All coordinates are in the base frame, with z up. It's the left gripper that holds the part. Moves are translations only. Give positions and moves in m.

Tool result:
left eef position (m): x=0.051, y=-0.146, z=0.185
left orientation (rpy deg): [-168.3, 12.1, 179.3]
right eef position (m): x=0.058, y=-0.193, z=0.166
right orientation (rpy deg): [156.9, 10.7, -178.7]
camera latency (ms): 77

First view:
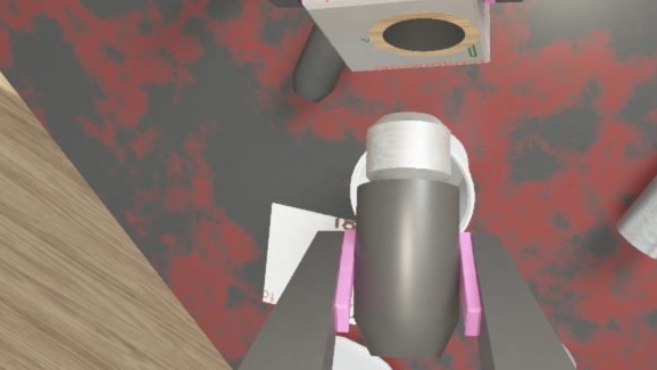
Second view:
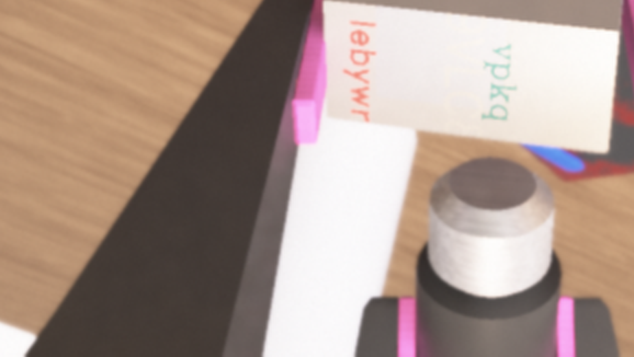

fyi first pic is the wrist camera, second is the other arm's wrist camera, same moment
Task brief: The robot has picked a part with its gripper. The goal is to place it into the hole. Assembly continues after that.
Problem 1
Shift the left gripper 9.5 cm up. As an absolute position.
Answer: x=0.051, y=-0.146, z=0.280
